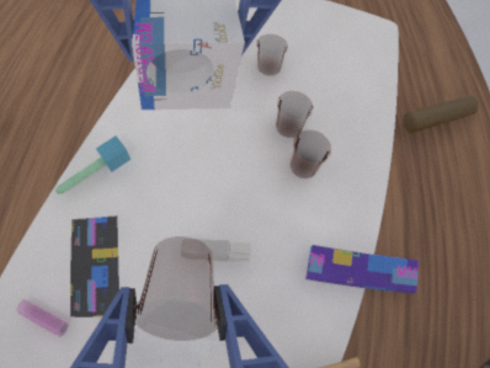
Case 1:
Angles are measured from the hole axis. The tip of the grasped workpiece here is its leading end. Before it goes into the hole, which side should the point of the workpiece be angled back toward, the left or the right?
It should be angled back toward the left.
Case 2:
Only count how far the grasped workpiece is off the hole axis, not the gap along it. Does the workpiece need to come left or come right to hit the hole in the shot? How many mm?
Right, 2.2 mm
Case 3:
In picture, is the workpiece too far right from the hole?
No
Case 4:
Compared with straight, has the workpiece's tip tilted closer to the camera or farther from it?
Farther from the camera.
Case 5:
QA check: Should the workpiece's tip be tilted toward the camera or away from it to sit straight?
The tip should be tilted 31° toward the camera.
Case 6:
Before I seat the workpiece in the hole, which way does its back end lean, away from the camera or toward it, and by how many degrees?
Toward the camera, by 31 degrees.
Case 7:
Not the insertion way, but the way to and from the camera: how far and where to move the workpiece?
26.3 mm closer to the camera
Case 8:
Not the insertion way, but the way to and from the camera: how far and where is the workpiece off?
26.3 mm too far from the camera
